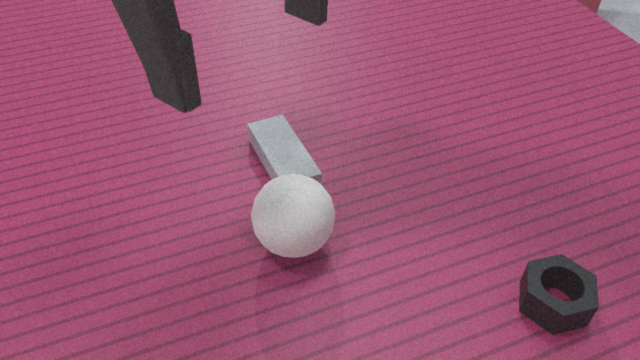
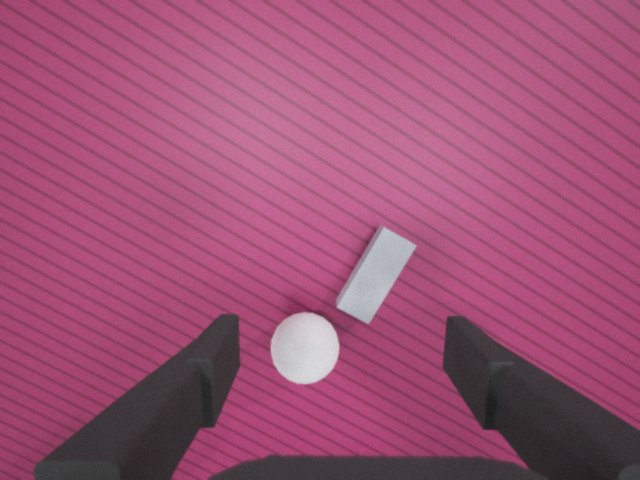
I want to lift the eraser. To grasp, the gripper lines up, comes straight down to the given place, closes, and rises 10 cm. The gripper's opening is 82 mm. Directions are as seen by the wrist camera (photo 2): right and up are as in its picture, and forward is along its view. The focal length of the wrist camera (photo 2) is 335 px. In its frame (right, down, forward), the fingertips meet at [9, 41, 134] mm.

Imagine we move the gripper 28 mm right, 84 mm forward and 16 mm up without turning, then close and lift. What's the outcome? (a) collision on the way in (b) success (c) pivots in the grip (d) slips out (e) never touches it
b
